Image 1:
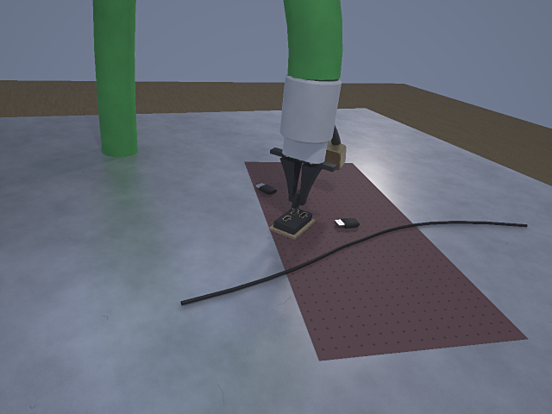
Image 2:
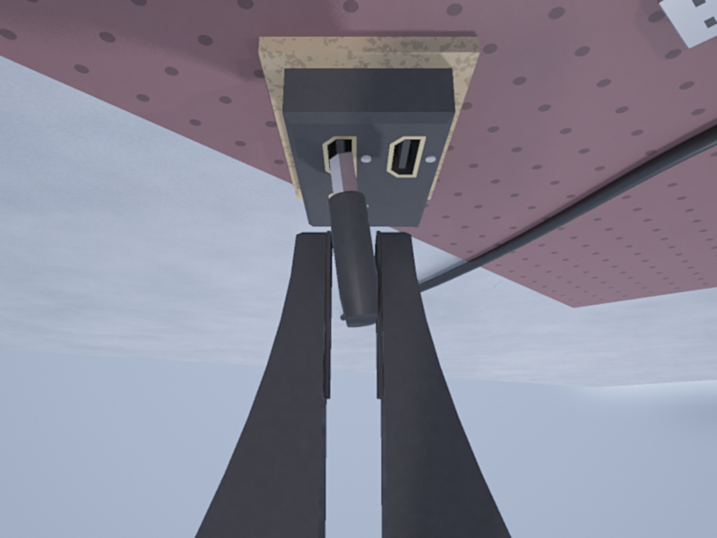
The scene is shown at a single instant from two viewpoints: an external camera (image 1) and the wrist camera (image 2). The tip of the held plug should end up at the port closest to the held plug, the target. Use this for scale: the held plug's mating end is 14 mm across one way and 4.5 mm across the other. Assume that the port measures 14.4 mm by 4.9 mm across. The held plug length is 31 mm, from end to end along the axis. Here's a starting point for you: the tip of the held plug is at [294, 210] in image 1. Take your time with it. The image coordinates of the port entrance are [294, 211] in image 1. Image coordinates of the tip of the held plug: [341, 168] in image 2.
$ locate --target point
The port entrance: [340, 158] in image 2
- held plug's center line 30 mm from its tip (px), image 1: [299, 192]
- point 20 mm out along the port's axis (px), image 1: [296, 198]
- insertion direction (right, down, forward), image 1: [-0.09, 0.89, 0.45]
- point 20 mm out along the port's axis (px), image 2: [339, 251]
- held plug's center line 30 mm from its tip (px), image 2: [360, 314]
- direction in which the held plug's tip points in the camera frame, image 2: [-0.13, -0.96, 0.25]
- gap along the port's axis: 2.1 mm
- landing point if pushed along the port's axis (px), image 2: [341, 159]
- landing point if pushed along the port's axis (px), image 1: [294, 212]

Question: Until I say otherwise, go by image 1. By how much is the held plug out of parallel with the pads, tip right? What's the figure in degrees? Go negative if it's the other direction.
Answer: -7

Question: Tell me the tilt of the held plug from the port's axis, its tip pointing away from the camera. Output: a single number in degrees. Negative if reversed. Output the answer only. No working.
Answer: 5

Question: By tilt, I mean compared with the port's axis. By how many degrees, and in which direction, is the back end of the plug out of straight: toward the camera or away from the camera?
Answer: 5°, toward the camera

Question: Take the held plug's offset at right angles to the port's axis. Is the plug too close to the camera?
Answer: Yes.

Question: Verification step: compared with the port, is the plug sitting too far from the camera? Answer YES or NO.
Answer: NO

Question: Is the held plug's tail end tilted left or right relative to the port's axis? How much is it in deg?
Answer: right, 6°
